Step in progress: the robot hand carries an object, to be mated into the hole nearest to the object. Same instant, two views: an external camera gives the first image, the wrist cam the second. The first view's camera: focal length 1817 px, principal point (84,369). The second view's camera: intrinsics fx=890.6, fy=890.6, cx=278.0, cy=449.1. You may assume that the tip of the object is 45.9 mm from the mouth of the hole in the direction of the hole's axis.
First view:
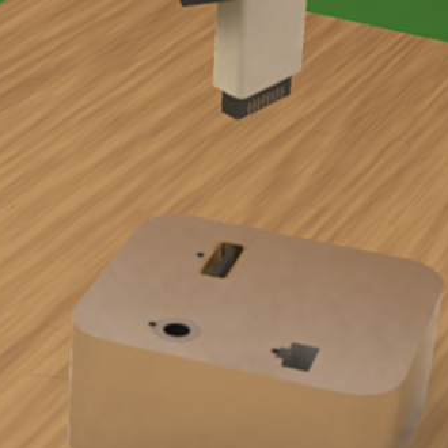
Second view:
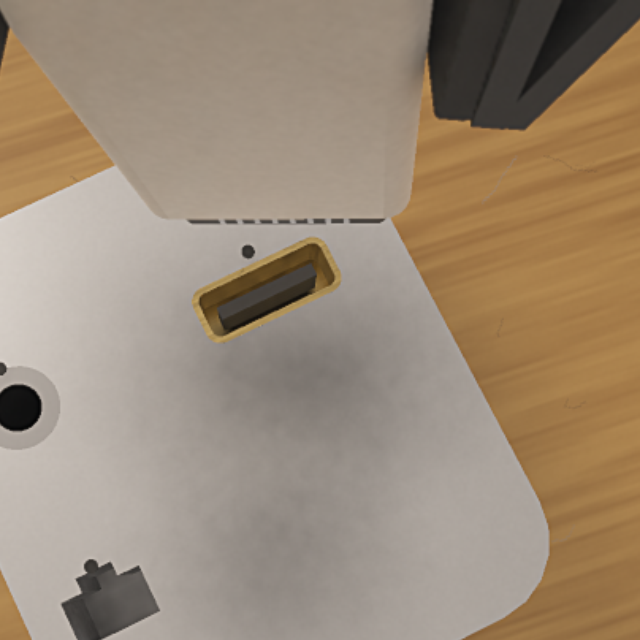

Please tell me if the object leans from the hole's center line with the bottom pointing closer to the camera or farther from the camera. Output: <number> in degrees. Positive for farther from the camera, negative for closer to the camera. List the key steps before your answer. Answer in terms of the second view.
If it were straight, the object would be seen about 23° from end-on
It's seen about 20° from end-on
Its rear end leans 23 - 20 = 3° closer to the camera, so its bottom points farther from the camera
So: +3

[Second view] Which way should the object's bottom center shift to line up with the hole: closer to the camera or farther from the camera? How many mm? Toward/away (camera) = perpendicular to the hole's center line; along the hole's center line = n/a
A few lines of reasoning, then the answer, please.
The second view: bottom at (286,190), hole at (266,289)
The first view: bottom at (255,103), hole at (223,259)
Let g be the gap along the axis, d the offset away from the second view's camera, and s the offset to the right in the second view
s ≈ 2.1 mm
In the second view it looks 9.2 mm out along the axis: 0.3 g + 0.95 d - 0.03 s = 9.2
In the first view it looks 39.8 mm out along the axis: 0.88 g + 0.31 d + 0.35 s = 39.8
Solving: g = 46.1 mm, d = -4.8 mm
So: 4.8 mm farther

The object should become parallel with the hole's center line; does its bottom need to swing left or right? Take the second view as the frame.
left

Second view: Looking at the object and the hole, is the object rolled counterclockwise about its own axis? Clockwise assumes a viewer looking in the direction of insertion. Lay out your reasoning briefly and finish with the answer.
Across its bottom, its midline runs from (185,191) to (389,189)
Matched to the hole, that would run from (195,238) to (378,142)
So it's rolled about 28° clockwise
So: no
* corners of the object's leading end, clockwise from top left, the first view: (219,111), (273,84), (292,94), (237,121)
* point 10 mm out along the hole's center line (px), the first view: (225,226)
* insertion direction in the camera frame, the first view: [-0.04, 0.85, 0.53]
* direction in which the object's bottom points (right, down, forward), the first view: [0.01, 0.78, 0.63]
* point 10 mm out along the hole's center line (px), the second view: (266,267)
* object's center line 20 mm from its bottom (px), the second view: (258,94)
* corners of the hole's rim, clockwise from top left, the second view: (195,297), (316,240), (338,281), (216,339)
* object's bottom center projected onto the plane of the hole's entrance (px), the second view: (280,320)
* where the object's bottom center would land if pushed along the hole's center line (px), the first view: (240,264)
